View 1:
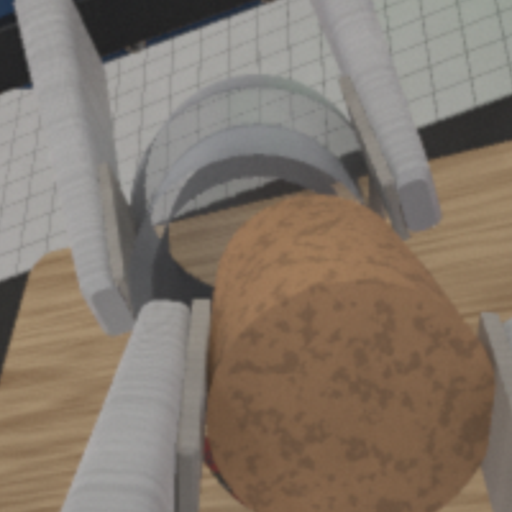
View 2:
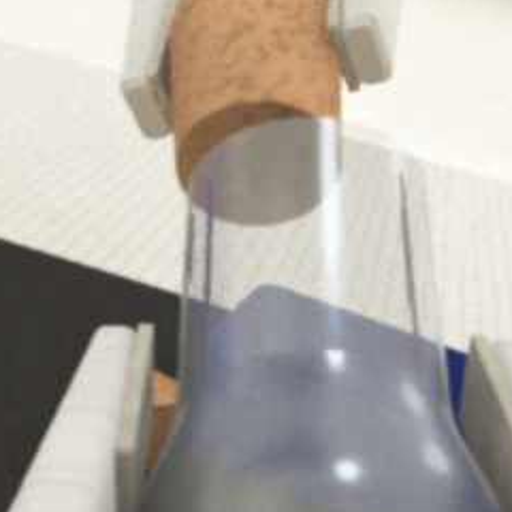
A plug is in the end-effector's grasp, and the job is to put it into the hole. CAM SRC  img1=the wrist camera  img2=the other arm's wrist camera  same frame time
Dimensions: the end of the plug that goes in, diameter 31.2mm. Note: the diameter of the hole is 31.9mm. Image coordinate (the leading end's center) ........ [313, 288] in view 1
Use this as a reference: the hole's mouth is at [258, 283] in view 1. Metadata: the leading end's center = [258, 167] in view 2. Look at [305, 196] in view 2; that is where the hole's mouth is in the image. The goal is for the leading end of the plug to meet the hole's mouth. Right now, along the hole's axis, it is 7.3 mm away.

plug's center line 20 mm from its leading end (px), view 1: [331, 348]
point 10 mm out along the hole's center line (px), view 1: [258, 299]
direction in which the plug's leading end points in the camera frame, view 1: [-0.03, -0.34, 0.94]
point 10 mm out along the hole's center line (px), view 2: [304, 149]
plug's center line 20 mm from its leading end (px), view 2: [256, 94]
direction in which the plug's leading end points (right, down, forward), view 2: [-0.03, 0.73, -0.68]
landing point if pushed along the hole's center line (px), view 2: [258, 202]
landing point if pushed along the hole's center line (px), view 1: [310, 277]
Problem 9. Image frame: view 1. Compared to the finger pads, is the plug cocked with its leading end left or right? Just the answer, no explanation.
left
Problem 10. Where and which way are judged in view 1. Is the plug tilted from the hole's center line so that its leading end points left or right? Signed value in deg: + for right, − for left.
-4
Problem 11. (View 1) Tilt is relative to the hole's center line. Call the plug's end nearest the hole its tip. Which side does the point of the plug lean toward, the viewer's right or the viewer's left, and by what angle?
The viewer's left, 4°
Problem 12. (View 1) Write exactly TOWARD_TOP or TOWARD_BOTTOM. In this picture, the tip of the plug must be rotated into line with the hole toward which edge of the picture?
TOWARD_BOTTOM
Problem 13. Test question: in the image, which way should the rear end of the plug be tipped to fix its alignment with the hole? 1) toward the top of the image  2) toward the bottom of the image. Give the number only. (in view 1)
1
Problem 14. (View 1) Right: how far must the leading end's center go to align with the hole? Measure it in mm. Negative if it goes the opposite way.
-7.8
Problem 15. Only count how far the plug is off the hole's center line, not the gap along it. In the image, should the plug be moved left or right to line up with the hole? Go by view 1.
Left
